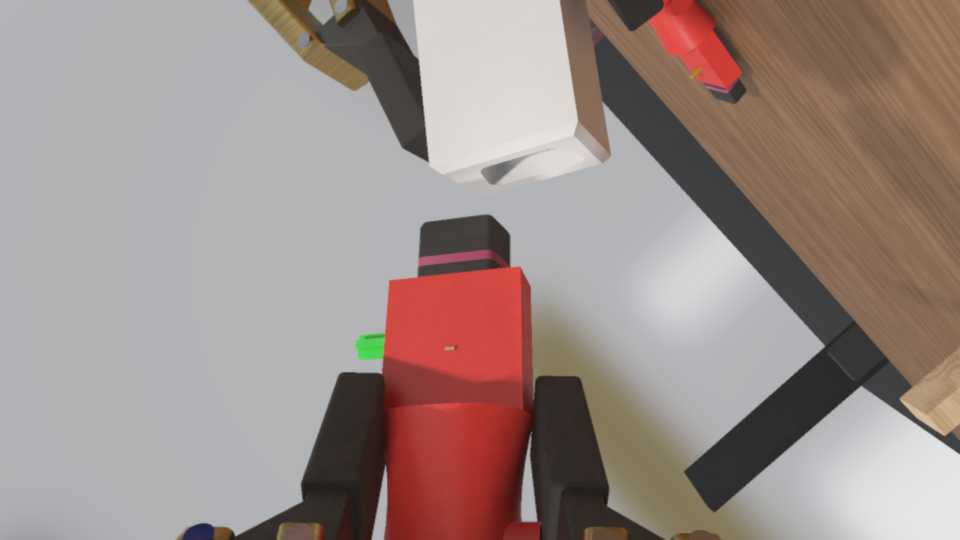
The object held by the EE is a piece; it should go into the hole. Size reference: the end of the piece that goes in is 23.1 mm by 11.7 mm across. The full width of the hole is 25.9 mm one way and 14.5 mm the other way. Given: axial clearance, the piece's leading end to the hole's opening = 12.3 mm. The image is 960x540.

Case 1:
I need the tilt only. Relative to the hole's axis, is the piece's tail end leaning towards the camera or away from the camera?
towards

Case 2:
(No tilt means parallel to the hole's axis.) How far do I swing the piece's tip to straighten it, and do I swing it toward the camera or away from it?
13°, toward the camera

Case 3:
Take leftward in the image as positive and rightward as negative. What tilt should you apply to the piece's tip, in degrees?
6°

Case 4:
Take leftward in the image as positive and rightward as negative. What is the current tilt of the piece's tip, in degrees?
-6°

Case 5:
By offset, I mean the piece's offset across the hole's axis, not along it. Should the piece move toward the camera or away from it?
toward

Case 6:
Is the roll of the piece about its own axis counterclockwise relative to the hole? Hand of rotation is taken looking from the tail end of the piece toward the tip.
no

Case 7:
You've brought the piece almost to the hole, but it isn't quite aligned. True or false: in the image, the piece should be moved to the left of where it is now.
False

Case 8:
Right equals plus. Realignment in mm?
18 mm

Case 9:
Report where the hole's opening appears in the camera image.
(528, 166)

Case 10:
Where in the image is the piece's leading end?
(462, 228)

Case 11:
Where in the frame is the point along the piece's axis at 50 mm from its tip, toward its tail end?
(456, 426)

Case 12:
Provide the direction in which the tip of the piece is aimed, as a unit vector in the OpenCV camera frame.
[0.01, -0.91, 0.42]

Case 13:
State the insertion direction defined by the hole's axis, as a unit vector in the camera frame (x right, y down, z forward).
[-0.11, -0.97, 0.21]

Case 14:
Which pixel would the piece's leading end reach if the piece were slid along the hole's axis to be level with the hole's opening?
(457, 182)

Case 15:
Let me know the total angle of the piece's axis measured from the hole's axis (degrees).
15°
